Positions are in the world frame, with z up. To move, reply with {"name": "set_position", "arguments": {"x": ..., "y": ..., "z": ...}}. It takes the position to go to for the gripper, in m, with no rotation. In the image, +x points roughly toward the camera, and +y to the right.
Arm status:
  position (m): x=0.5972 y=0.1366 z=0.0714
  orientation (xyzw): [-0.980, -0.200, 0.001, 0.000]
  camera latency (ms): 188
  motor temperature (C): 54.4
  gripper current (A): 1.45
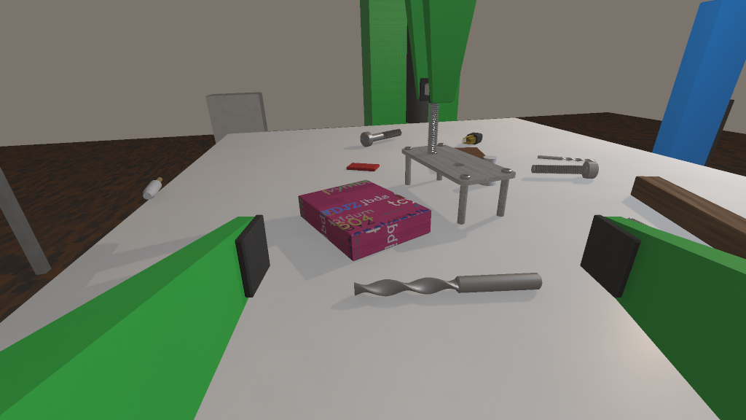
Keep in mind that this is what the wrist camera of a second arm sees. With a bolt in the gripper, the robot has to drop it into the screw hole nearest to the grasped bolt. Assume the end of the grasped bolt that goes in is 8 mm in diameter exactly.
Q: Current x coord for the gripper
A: 0.5972 m
